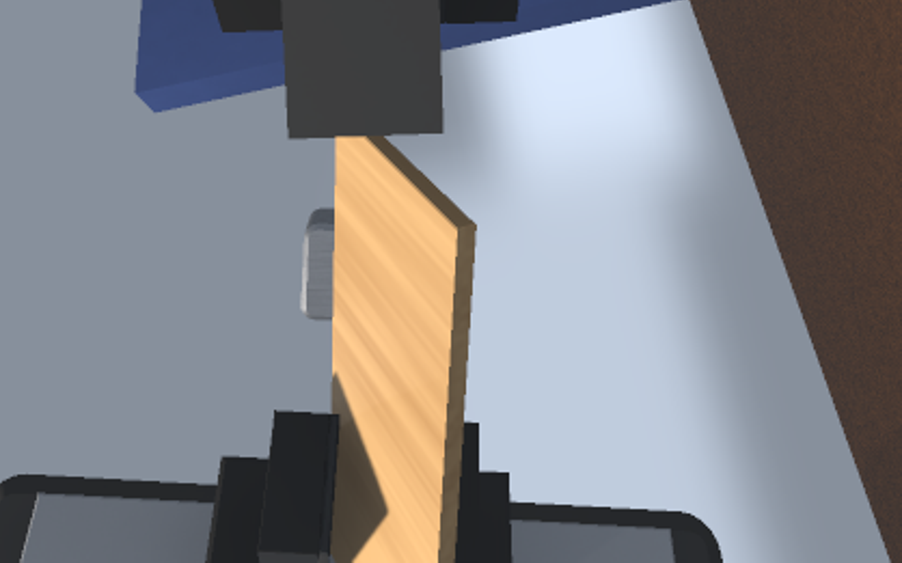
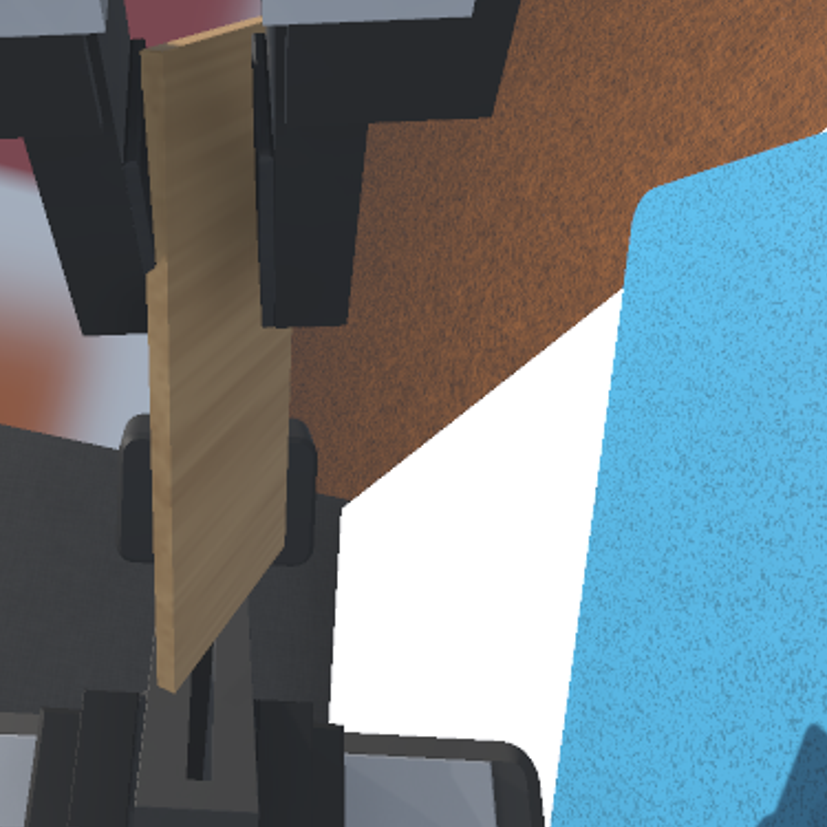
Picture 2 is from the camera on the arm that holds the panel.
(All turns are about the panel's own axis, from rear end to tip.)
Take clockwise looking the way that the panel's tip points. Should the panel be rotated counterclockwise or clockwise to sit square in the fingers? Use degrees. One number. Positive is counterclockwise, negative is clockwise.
29
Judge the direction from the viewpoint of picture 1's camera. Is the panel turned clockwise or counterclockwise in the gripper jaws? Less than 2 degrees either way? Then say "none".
counterclockwise
